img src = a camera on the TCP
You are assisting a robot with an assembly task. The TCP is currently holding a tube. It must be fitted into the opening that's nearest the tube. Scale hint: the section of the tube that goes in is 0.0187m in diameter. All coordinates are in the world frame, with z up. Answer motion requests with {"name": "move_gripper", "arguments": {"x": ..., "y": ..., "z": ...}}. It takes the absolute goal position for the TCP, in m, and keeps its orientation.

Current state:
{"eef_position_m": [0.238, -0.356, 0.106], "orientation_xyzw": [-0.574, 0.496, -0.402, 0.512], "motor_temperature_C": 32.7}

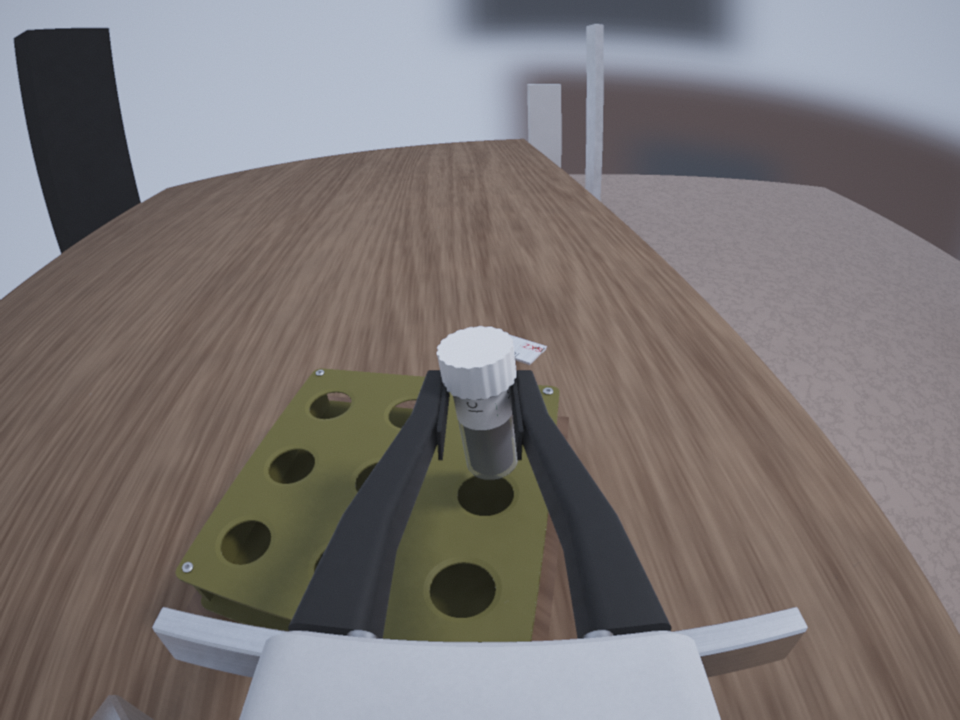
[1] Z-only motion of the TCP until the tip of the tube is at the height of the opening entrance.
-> {"name": "move_gripper", "arguments": {"x": 0.238, "y": -0.356, "z": 0.092}}
